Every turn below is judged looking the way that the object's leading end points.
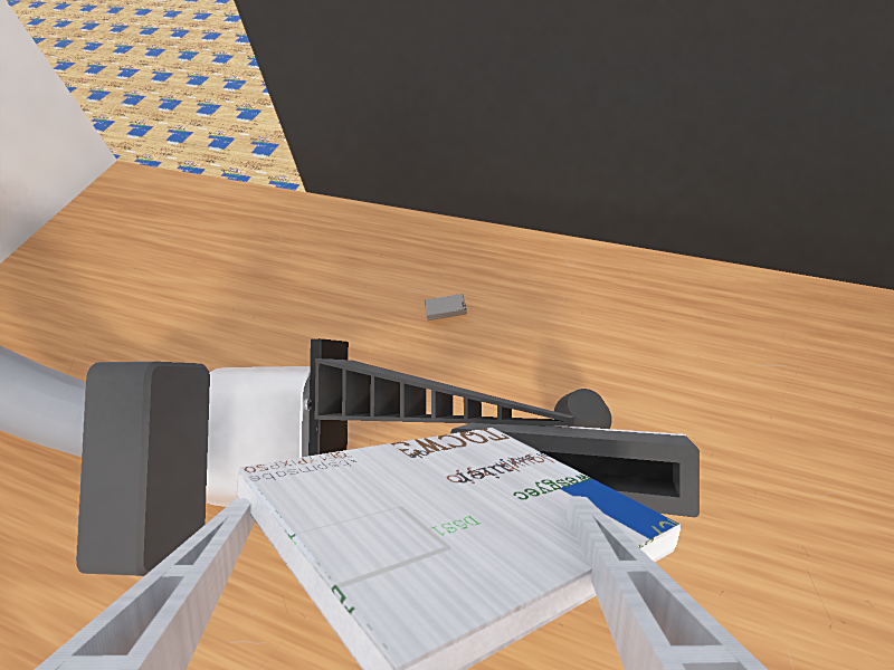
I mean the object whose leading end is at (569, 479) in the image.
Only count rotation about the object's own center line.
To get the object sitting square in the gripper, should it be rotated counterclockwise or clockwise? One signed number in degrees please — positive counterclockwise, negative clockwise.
13
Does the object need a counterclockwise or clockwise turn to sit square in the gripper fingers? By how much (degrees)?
counterclockwise, 13°
